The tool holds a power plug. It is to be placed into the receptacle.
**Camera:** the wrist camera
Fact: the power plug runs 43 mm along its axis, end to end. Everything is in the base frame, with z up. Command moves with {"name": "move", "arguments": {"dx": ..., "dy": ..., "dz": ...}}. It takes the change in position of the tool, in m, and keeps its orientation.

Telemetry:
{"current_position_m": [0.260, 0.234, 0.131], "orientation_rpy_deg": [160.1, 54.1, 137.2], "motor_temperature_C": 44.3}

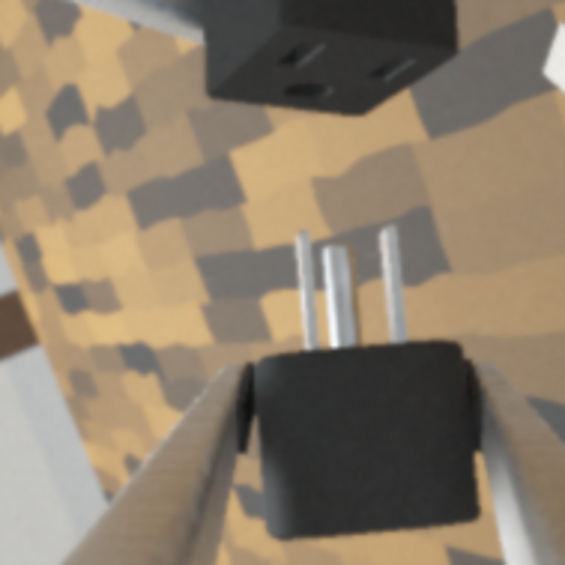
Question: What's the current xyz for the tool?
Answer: [0.260, 0.234, 0.131]

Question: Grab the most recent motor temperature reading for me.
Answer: 44.3 C
